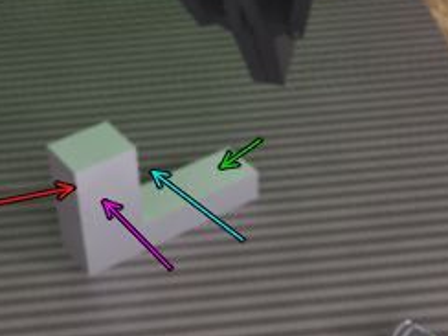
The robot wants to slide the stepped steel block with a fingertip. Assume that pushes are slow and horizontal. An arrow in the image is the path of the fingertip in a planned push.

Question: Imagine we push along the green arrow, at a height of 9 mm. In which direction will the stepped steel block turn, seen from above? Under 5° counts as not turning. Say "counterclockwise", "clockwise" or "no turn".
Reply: no turn
